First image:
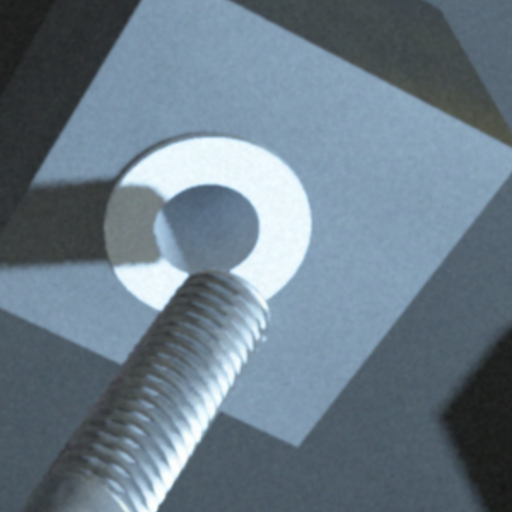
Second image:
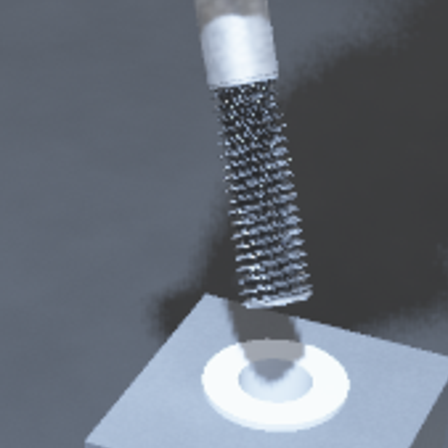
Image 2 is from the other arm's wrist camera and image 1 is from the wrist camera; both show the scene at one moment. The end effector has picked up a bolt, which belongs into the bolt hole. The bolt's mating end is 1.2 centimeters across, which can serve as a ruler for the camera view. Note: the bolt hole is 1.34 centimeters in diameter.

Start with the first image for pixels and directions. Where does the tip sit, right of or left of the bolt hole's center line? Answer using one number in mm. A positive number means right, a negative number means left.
+0.6

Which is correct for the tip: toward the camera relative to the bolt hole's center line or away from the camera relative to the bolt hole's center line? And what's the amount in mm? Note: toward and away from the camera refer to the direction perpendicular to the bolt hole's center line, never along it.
1.0 mm away

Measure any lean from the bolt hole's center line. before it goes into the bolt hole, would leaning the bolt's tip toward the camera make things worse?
yes

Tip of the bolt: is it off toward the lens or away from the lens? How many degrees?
Toward the lens, 4°

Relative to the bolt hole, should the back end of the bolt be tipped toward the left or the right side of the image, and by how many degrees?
Toward the right side, 29 degrees
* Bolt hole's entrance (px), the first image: (207, 230)
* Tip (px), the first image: (225, 306)
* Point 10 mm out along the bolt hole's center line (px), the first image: (213, 269)
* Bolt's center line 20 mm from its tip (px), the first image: (153, 412)
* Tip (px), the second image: (277, 301)
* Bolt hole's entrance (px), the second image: (275, 380)
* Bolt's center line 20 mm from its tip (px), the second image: (259, 184)
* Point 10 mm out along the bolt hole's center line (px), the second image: (279, 334)
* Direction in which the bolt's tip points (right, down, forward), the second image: [0.19, 0.95, 0.24]
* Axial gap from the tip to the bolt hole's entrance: 17.4 mm
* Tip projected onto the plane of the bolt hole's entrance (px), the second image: (271, 383)
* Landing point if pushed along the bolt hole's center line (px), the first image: (212, 236)
